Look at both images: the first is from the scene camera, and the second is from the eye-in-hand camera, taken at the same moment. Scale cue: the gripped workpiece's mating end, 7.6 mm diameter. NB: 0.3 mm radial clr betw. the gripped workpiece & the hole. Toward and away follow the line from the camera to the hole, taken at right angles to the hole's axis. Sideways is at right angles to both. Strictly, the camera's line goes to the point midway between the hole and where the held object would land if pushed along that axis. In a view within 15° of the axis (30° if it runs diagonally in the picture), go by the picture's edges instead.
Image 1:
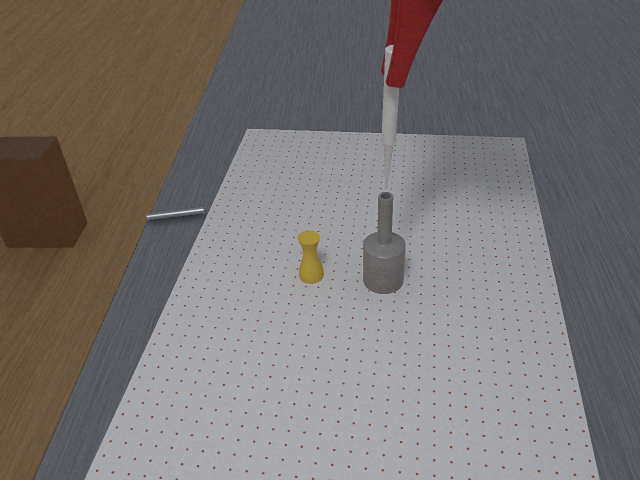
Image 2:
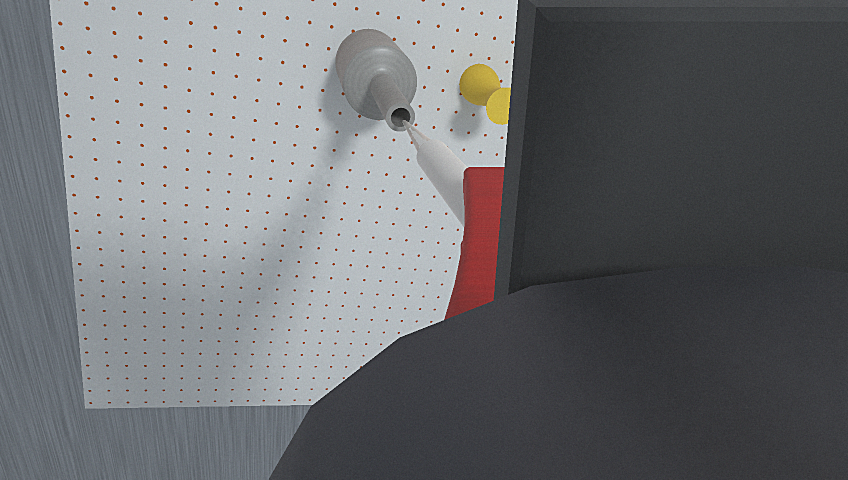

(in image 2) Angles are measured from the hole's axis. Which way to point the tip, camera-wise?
Toward the camera.

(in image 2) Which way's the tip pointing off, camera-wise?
Away from the camera.

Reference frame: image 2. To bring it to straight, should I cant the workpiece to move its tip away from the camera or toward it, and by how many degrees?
Tip toward the camera, 5°
